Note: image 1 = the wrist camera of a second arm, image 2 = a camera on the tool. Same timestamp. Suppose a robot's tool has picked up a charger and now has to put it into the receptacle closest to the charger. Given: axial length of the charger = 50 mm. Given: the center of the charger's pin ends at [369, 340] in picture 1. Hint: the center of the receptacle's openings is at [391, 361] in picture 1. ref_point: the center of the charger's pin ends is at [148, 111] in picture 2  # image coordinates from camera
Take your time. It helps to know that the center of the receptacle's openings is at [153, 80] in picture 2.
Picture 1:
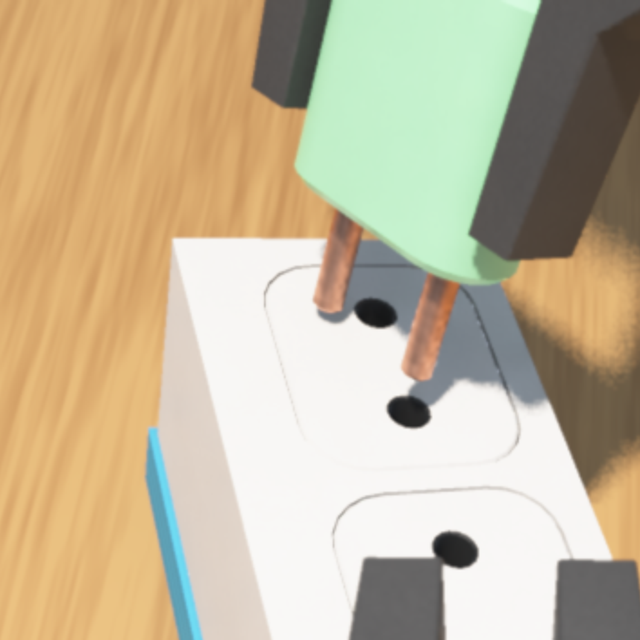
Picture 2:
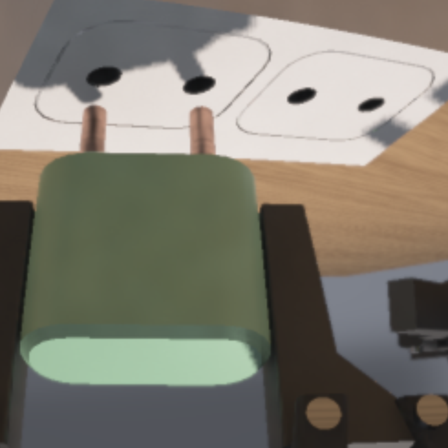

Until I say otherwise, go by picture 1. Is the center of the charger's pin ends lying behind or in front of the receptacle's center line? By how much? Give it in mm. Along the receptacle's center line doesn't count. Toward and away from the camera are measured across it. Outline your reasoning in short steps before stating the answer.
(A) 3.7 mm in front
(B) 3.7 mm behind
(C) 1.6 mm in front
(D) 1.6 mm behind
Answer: Picture 1: tip at [369, 340], receptacle at [391, 361]
Picture 2: tip at [148, 111], receptacle at [153, 80]
Let g be the gap along the axis, d the offset away from picture 1's camera, and s the offset to the right in picture 1
s ≈ -3.6 mm
In picture 1 it looks 1.9 mm out along the axis: 0.73 g + 0.68 d + 0.01 s = 1.9
In picture 2 it looks 5.3 mm out along the axis: 0.85 g - 0.44 d - 0.3 s = 5.3
Solving: g = 4.1 mm, d = -1.6 mm
So: C

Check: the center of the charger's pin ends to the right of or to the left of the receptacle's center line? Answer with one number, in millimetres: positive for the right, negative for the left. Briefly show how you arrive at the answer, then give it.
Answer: Tip at [369, 340], receptacle at [391, 361]
Gap along the axis ≈ 4.1 mm
Pushed straight in, it lands at [364, 361]
Its miss has a component of 26.4 px to the left
Scale that way ≈ 7.26 px/mm
Offset = 26.4 / 7.26 = 3.6 mm
So: -3.6

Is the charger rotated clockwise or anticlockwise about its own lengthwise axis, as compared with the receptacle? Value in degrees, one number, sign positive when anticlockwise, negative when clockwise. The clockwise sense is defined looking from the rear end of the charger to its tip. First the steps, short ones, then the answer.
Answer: Across its tip, its midline runs from [317, 300] to [424, 382]
Matched to the receptacle, that would run from [345, 301] to [396, 382]
So it's rolled about 23° anticlockwise
So: +23

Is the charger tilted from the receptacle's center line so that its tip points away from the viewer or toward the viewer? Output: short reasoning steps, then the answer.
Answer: If it were straight, the charger would be seen about 47° from end-on
It's seen about 67° from end-on
Its rear end leans 67 - 47 = 20° away from the viewer, so its tip points toward the viewer
So: toward

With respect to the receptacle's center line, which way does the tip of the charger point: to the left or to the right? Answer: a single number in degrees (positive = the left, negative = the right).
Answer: +2

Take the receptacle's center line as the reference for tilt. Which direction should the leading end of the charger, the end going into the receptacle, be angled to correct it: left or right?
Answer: right
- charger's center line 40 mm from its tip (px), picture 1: [452, 43]
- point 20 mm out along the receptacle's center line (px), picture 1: [420, 250]
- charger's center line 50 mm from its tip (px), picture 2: [145, 360]
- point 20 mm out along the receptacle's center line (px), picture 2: [176, 179]
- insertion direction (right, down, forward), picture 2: [-0.20, -0.92, 0.33]
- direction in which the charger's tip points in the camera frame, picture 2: [-0.01, -0.81, 0.58]
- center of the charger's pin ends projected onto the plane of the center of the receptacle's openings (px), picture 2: [143, 92]
